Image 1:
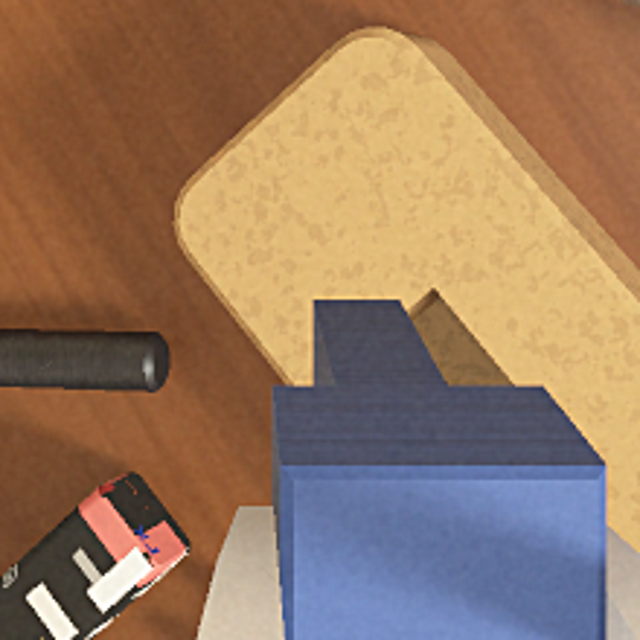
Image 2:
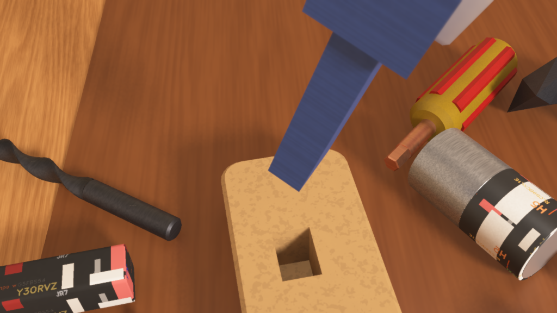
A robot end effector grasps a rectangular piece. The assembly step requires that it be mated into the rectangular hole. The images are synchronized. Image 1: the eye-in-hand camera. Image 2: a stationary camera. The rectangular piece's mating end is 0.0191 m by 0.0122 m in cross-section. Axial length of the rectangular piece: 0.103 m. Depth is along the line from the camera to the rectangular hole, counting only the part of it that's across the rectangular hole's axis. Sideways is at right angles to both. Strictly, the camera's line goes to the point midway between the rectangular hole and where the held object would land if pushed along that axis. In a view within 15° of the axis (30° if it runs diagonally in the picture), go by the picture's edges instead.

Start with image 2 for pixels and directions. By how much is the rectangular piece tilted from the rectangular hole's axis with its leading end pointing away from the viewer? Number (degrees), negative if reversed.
+14
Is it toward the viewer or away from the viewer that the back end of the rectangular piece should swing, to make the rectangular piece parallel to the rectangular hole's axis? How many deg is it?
Away, 14 degrees
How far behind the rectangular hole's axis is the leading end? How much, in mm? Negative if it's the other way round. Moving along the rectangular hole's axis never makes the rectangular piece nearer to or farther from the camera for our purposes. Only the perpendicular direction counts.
+6
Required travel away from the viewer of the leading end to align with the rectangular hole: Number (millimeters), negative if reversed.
-6
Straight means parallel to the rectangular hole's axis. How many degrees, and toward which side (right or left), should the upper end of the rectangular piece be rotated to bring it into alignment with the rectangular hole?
15° to the left
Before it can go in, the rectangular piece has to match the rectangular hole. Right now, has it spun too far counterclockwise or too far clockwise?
clockwise
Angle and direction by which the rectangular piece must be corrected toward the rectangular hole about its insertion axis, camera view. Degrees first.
42° counterclockwise
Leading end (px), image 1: [356, 367]
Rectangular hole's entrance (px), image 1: [443, 368]
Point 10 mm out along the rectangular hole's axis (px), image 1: [429, 376]
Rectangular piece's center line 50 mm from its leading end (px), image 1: [387, 461]
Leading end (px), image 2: [298, 160]
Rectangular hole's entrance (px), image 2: [296, 253]
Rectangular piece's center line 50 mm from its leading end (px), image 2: [348, 69]
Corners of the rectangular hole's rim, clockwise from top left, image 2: [271, 233], [309, 227], [322, 274], [282, 281]
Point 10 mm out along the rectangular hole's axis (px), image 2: [296, 237]
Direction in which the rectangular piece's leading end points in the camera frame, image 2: [-0.23, 0.47, 0.85]
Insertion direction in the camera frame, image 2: [0.03, 0.68, 0.73]
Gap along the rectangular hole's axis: 45 mm
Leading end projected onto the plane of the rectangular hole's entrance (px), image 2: [299, 240]
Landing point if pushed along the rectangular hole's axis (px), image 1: [432, 332]
